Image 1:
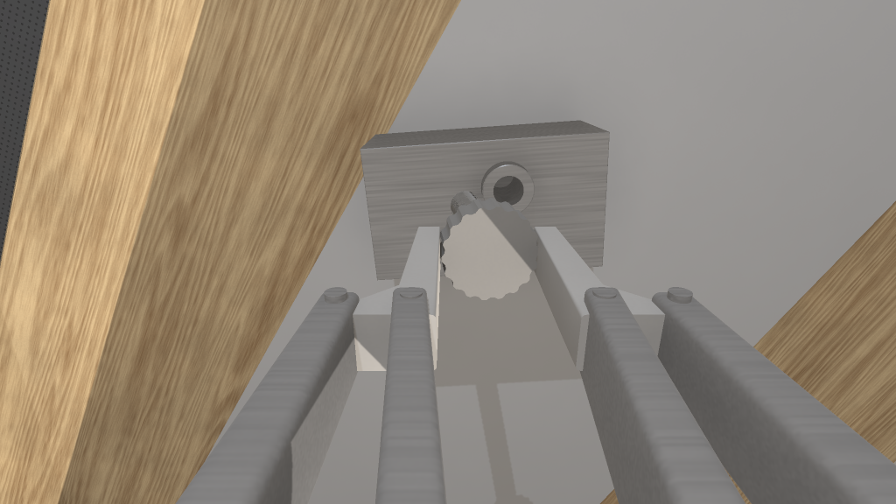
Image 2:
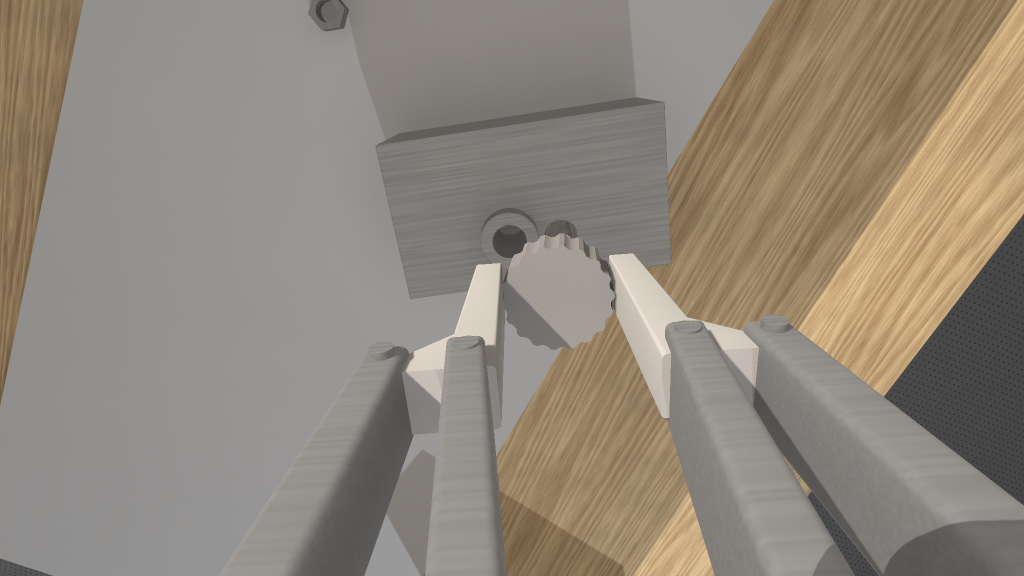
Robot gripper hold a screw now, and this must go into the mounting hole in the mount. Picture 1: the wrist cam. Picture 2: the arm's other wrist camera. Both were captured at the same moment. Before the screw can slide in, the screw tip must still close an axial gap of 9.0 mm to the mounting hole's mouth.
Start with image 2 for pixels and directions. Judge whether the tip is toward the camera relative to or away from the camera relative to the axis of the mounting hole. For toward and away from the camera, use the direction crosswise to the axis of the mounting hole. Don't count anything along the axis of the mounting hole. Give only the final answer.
toward

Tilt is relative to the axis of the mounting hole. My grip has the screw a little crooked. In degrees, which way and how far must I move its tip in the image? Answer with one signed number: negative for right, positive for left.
6°

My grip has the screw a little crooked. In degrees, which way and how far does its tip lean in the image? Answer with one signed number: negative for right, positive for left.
-6°
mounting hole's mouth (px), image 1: (508, 190)
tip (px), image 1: (464, 204)
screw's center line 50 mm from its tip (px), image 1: (487, 247)
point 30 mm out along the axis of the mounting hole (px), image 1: (518, 211)
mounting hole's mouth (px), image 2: (509, 241)
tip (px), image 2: (561, 235)
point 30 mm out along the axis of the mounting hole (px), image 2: (509, 268)
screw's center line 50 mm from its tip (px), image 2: (557, 290)
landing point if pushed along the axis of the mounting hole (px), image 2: (559, 228)
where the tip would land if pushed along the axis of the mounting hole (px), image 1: (464, 199)

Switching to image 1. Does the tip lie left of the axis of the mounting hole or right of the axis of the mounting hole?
left
